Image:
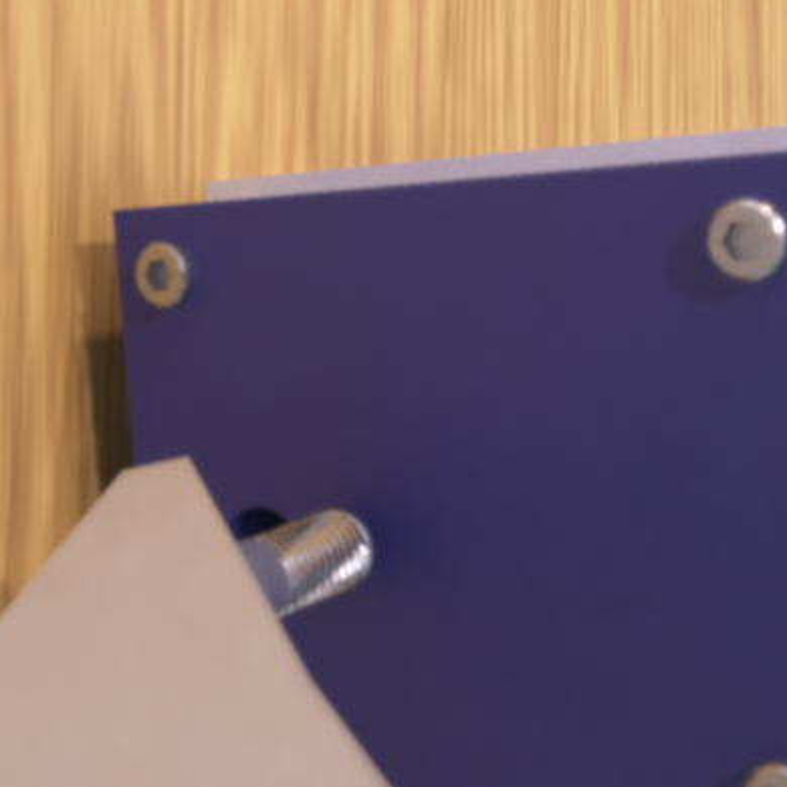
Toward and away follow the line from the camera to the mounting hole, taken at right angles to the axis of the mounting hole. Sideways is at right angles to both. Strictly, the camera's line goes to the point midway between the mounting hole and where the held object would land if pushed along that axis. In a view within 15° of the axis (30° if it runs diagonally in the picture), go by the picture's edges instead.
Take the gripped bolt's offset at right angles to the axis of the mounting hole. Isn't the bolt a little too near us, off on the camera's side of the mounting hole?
Yes
